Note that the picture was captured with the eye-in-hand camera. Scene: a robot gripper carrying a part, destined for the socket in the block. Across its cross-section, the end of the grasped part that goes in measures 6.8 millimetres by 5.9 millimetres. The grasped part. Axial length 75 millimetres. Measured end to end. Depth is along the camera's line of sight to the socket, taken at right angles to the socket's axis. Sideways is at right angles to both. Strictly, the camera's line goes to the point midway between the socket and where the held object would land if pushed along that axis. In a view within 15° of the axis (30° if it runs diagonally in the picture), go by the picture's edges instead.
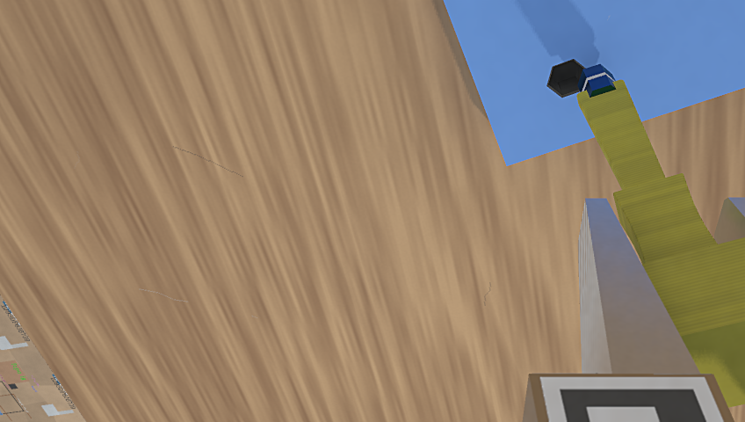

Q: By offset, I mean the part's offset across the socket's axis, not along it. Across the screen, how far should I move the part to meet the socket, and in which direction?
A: 4.6 mm to the left
